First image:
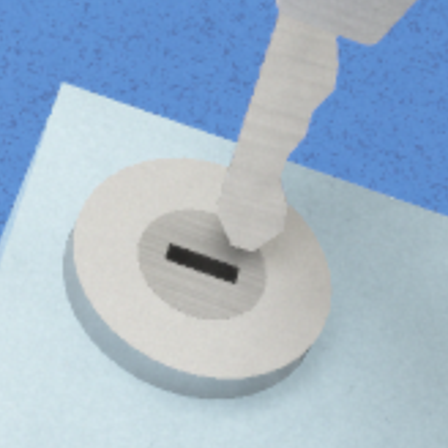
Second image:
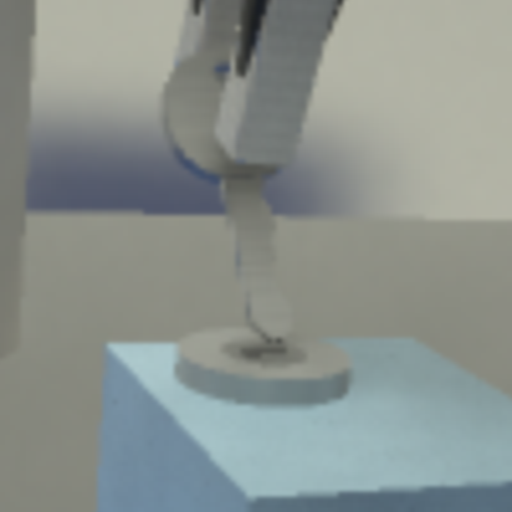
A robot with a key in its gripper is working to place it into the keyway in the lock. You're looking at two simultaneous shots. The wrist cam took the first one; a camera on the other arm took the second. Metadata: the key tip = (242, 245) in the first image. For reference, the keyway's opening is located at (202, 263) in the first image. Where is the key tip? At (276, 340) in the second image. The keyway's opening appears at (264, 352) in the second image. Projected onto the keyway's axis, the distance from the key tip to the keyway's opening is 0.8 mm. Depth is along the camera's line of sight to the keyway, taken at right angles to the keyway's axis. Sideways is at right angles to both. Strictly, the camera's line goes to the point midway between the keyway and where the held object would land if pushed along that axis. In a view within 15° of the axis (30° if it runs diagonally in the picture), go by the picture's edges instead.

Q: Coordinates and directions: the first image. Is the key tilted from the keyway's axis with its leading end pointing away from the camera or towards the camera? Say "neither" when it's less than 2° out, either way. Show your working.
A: If it were straight, the key would be seen about 39° from end-on
It's seen about 72° from end-on
Its back end leans 72 - 39 = 33° away from the camera, so its leading end points towards the camera
Answer: Towards
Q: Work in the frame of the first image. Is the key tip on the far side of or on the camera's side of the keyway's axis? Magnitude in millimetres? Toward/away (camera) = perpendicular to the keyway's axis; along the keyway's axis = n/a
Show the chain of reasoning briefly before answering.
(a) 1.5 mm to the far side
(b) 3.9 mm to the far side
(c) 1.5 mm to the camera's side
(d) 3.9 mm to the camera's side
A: The first image: leading end at (242, 245), keyway at (202, 263)
The second image: leading end at (276, 340), keyway at (264, 352)
Let g be the gap along the axis, d the offset away from the first image's camera, and s the offset to the right in the first image
s ≈ 2.5 mm
In the first image it looks 3.5 mm out along the axis: 0.61 g + 0.79 d - 0.01 s = 3.5
In the second image it looks 1.9 mm out along the axis: 0.96 g + 0.27 d + 0.06 s = 1.9
Solving: g = 0.7 mm, d = 3.9 mm
Answer: b
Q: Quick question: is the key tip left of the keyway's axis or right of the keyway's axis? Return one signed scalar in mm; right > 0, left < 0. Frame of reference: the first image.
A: 2.5
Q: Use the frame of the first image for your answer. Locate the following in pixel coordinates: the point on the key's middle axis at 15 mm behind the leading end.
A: (288, 107)
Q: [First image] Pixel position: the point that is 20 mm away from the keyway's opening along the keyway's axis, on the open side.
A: (265, 147)
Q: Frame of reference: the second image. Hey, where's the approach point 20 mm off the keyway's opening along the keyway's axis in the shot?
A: (277, 219)
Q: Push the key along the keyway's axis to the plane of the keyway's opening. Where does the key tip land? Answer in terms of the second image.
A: (275, 345)
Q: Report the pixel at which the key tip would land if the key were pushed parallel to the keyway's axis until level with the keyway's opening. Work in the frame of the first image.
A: (239, 249)
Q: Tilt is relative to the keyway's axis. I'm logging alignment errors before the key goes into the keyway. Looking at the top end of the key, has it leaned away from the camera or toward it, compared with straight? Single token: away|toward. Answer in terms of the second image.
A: away
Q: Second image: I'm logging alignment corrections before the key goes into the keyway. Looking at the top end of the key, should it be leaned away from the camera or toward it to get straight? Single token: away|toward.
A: toward
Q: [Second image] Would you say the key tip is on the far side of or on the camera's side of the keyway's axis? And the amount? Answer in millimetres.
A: 4.3 mm to the far side
